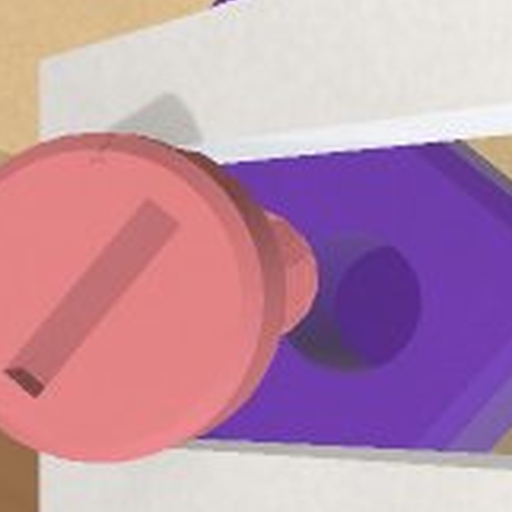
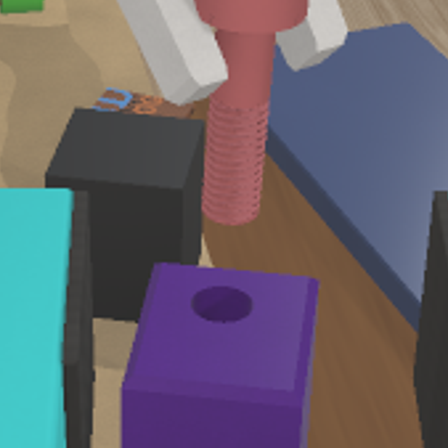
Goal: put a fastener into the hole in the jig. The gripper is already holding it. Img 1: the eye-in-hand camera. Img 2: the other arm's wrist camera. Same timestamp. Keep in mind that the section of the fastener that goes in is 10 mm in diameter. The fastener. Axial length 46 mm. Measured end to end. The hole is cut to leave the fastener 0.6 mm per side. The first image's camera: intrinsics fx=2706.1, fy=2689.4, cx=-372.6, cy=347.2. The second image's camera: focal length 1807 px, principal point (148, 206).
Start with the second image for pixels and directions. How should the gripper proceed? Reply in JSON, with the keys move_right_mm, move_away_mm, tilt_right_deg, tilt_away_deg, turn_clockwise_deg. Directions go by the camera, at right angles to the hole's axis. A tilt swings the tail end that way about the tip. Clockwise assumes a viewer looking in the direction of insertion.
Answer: {"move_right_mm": -0.7, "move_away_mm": 3.7, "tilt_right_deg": -2, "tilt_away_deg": -2, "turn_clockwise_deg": 0}
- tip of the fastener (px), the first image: (249, 276)
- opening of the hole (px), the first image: (348, 302)
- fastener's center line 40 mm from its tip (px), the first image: (114, 295)
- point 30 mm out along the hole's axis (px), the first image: (276, 296)
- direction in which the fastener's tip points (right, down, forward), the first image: [0.41, -0.05, 0.91]
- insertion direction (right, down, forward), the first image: [0.41, 0.00, 0.91]
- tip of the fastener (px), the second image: (229, 211)
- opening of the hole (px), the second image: (222, 304)
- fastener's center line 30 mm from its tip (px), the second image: (243, 51)
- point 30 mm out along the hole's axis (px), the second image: (227, 159)
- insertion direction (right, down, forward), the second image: [-0.01, 0.84, 0.54]
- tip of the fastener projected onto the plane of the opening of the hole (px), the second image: (225, 316)
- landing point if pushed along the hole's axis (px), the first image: (304, 283)
